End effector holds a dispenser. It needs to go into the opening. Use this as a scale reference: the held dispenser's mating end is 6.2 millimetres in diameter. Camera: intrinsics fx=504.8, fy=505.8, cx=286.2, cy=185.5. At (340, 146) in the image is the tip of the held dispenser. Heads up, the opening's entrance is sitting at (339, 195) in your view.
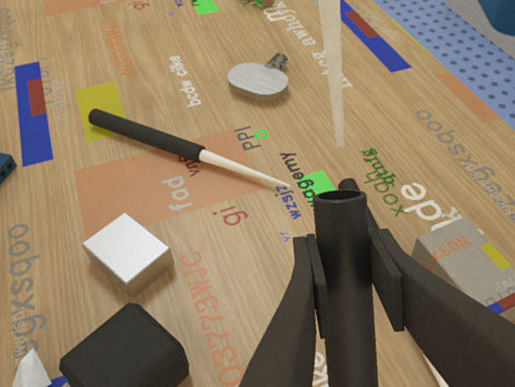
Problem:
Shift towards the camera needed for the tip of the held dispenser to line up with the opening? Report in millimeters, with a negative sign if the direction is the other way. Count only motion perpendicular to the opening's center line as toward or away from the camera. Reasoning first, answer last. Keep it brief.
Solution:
Leading end at (340, 146), opening at (339, 195)
Gap along the axis ≈ 17.8 mm
Pushed straight in, it lands at (347, 248)
Its miss has a component of 51.6 px nearer to the camera
Scale that way ≈ 1.21 px/mm
Offset = 51.6 / 1.21 = 42.6 mm
=> -42.6
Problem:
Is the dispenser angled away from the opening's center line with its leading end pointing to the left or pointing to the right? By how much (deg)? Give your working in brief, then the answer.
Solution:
Leading end at (340, 146)
20 mm back along its center line: (330, 22)
If it were straight, that would be at (331, 22)
The difference has a component of 0.9 px to the left
At about 6.28 px/mm, that's 0.9 / 6.28 = 0.1 mm
Its rear end leans asin(0.1 / 20) = 0° that way
=> 0 degrees
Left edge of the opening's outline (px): (317, 196)
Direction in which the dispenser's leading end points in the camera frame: [0.10, 0.98, 0.19]
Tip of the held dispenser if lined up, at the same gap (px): (334, 125)
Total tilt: 0 degrees
